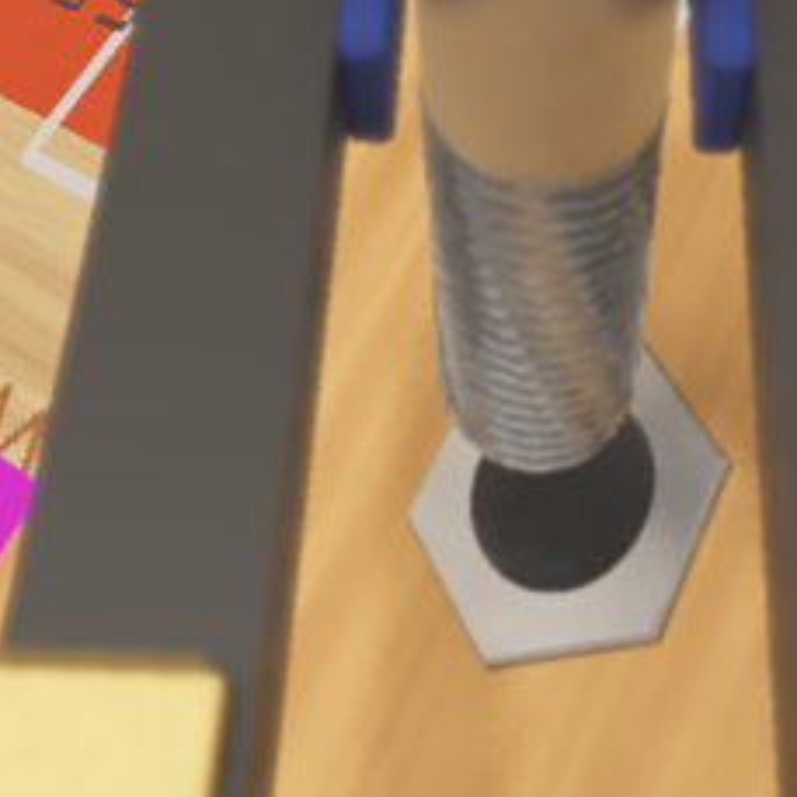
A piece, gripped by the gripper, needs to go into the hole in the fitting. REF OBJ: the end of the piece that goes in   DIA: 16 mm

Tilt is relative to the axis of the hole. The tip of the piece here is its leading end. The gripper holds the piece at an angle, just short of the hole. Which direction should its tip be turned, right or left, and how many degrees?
Right, 21 degrees

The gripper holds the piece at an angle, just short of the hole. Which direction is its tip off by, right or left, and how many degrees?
Left, 21 degrees

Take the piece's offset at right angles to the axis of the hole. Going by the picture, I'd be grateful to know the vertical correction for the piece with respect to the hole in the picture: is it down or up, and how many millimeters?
Down, 4.0 mm

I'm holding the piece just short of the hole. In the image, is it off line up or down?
up

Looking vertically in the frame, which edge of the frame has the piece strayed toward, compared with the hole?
The top edge

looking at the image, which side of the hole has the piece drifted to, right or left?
right
